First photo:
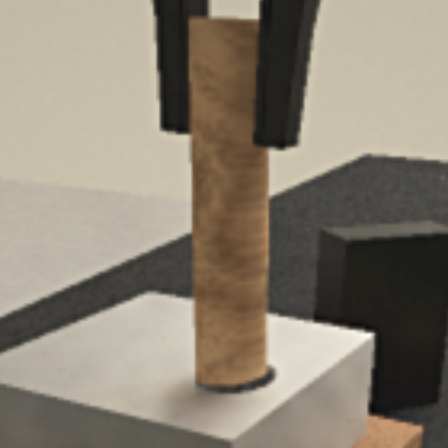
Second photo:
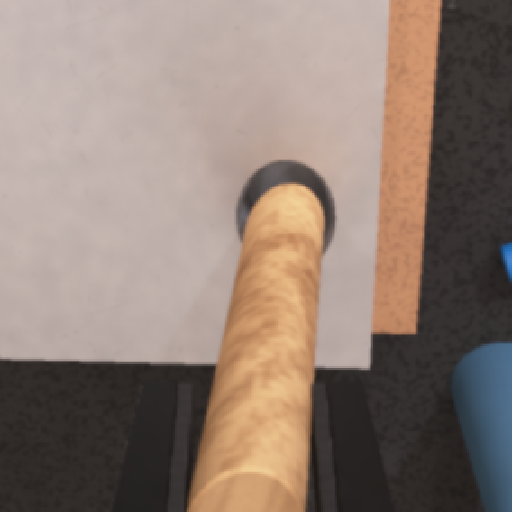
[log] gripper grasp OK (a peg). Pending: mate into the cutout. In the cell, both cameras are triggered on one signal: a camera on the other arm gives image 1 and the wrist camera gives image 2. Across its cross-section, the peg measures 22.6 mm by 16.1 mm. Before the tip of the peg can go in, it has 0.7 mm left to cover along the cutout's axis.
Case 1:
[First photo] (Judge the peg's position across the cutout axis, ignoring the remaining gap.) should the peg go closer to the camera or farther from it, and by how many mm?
farther from the camera, 2 mm
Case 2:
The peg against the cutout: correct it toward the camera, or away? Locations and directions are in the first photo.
away
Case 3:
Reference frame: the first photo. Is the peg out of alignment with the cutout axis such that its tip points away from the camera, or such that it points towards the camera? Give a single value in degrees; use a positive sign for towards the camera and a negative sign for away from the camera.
+4
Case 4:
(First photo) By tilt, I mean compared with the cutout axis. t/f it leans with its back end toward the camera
false
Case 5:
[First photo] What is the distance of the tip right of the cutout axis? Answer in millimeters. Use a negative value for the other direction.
-1
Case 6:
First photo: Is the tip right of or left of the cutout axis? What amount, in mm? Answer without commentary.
1 mm left
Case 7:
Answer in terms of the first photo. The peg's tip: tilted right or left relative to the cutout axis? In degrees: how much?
1 degree right
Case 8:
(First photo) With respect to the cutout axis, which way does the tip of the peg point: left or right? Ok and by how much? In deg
1 degree right
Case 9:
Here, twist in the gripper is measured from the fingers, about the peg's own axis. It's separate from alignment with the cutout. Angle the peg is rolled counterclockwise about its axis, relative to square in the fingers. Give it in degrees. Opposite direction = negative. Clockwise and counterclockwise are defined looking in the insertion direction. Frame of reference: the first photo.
-17
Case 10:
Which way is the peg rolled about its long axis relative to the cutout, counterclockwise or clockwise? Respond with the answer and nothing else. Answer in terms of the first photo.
clockwise
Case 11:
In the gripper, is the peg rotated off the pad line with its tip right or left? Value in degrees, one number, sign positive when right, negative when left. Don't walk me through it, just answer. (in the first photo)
+5
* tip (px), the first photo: (231, 375)
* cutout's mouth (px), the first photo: (236, 375)
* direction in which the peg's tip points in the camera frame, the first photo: [-0.01, 0.92, 0.39]
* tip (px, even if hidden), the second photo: (284, 229)
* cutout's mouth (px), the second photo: (285, 218)
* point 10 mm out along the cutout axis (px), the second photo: (285, 243)
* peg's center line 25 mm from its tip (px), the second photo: (275, 290)
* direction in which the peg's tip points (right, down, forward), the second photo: [0.09, -0.35, 0.93]
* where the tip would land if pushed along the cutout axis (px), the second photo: (284, 227)
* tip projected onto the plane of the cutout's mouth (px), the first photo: (231, 378)
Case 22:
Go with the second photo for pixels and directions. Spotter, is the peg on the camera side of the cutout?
No
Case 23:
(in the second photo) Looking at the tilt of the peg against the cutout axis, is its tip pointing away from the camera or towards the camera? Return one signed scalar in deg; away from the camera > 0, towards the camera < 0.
+3
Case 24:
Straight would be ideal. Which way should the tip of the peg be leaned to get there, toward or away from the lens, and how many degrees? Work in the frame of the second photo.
Toward the lens, 3°
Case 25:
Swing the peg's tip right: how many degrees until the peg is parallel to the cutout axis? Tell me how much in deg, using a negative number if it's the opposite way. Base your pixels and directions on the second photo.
-3
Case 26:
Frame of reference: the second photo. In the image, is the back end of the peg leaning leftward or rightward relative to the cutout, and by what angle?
Leftward, 3°
